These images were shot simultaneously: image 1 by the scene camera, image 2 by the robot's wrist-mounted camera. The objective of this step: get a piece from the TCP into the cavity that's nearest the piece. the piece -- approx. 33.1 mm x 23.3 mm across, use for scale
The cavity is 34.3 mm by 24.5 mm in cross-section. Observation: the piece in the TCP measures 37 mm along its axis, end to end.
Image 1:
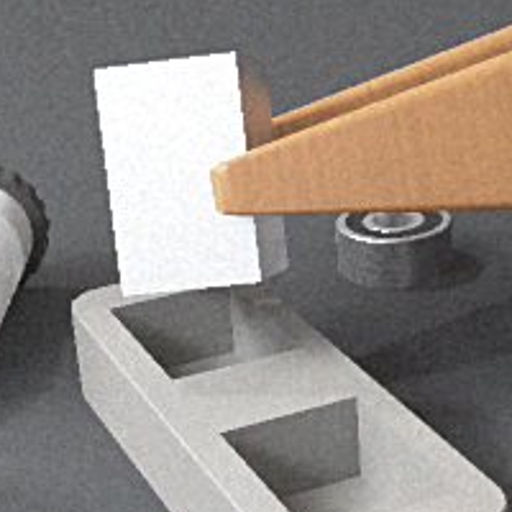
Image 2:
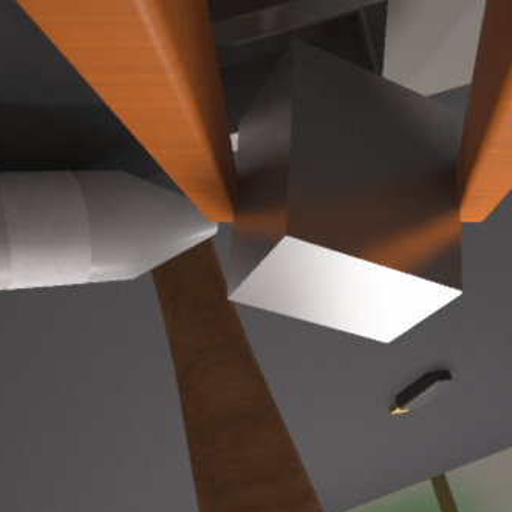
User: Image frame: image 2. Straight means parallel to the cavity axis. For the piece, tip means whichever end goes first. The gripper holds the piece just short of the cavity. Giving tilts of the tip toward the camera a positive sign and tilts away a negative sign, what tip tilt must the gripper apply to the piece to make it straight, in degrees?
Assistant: +9.0°
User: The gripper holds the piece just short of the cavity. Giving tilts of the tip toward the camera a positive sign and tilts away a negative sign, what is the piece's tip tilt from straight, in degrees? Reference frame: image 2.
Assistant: -9.0°
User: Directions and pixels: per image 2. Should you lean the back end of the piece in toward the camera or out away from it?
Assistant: away
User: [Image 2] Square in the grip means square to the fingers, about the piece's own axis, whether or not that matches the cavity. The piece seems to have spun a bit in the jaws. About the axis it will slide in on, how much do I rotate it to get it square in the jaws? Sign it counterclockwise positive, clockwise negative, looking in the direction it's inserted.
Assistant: 29.9°
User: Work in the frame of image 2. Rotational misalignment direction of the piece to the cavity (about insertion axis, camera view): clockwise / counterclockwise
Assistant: clockwise
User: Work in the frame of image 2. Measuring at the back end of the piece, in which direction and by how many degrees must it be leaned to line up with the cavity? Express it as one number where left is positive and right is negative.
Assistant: -17.5°
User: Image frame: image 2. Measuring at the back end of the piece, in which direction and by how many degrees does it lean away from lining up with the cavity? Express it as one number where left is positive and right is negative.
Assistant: +17.5°
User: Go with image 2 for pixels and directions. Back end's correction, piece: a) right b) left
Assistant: a
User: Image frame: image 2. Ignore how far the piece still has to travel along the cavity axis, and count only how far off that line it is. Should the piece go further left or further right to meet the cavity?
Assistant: left
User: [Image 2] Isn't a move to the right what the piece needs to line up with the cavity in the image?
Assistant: No
